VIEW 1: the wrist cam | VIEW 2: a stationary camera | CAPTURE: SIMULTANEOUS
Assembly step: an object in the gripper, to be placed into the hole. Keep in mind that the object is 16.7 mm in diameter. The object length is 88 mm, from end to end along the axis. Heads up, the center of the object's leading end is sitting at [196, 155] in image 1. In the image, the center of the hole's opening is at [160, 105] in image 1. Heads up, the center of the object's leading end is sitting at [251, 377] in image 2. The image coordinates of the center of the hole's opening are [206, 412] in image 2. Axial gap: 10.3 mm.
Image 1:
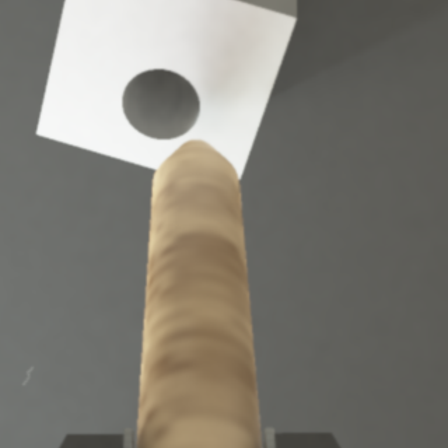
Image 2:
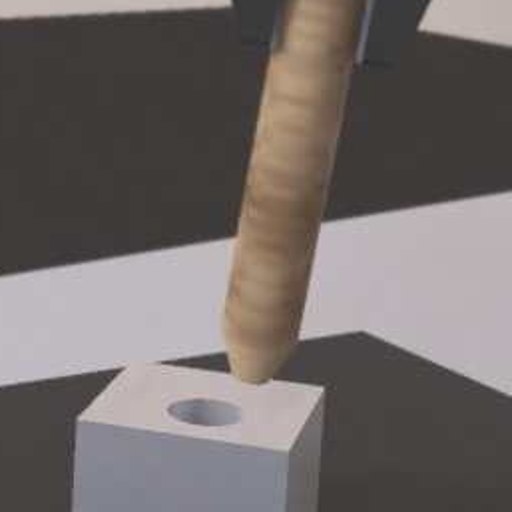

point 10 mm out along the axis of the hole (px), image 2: [209, 367]
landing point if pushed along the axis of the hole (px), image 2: [248, 424]
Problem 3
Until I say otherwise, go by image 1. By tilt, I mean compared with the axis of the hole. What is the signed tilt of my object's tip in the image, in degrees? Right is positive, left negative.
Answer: -7°
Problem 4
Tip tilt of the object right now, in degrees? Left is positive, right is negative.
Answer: +7°
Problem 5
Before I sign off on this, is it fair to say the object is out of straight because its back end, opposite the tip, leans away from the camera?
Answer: Yes
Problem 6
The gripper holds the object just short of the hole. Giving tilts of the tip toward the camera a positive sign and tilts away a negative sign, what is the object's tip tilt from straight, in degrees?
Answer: +3°
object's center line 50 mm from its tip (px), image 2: [293, 152]
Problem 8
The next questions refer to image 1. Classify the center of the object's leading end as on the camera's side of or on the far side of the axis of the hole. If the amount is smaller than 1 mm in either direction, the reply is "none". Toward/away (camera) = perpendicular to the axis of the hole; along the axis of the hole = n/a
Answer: far side
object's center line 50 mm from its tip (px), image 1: [198, 338]
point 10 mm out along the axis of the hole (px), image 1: [153, 126]
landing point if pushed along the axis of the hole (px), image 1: [201, 131]
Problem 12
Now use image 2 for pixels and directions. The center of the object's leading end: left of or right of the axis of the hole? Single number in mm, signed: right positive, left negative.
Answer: 9.0
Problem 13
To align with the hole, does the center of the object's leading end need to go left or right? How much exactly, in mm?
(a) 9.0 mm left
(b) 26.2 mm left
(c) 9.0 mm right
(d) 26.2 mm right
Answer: a
